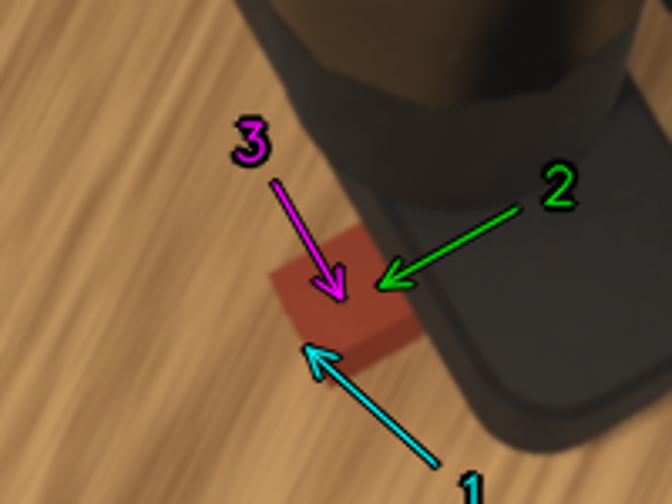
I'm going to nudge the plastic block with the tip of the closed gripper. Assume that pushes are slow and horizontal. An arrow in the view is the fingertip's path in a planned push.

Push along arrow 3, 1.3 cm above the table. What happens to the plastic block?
It slides along with almost no turn.

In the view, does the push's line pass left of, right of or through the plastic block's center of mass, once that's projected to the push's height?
Through it

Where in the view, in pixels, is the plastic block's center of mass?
(348, 307)

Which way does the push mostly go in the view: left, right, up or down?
down

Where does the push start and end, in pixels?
From (274, 183) to (340, 297)
